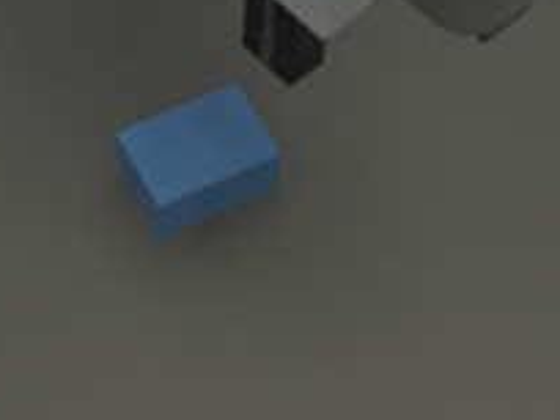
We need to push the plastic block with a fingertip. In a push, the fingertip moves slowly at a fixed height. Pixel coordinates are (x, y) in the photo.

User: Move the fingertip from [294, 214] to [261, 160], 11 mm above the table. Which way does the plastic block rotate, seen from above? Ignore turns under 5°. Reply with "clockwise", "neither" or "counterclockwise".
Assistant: counterclockwise
